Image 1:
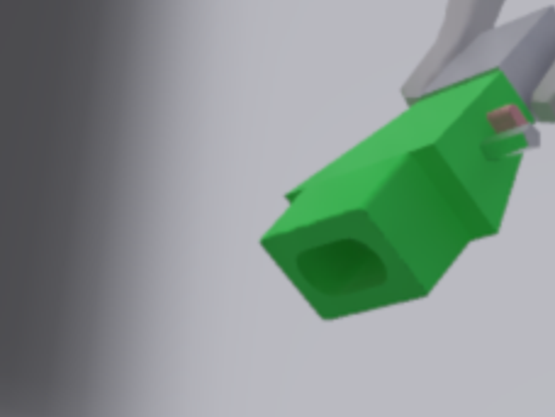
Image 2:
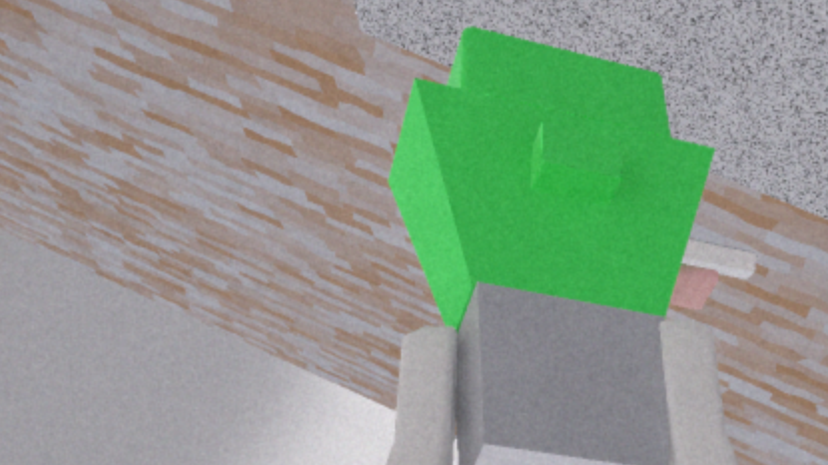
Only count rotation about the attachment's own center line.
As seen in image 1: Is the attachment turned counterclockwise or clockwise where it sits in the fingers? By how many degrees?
18° counterclockwise

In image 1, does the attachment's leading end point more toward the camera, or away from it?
Toward

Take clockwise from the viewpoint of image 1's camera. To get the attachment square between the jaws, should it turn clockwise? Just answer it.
Yes
